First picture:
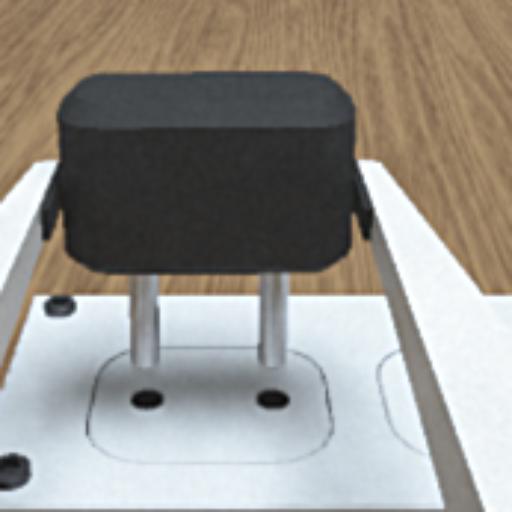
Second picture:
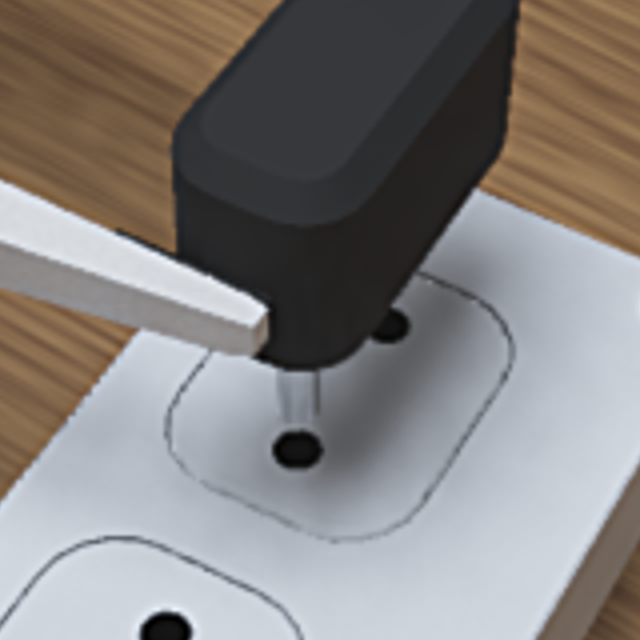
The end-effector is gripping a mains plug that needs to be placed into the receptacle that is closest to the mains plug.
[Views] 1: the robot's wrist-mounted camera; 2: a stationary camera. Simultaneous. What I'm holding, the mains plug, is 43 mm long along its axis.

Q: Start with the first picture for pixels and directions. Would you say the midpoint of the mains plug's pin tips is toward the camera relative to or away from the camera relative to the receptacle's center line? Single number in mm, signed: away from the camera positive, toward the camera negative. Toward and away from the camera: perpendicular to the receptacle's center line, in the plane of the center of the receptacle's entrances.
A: 0.0
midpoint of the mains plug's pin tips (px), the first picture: (209, 362)
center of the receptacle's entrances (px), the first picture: (210, 399)
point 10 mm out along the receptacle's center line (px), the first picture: (209, 342)
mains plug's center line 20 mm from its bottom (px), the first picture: (208, 241)
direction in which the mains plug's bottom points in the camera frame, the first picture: [0.00, 0.95, 0.30]
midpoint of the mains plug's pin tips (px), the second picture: (344, 346)
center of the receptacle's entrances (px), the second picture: (342, 386)
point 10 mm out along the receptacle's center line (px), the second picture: (344, 326)
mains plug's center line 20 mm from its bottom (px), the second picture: (348, 216)
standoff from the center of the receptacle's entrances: 6.6 mm
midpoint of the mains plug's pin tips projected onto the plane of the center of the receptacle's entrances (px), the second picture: (343, 385)
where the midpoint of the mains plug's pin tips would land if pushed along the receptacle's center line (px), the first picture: (209, 399)
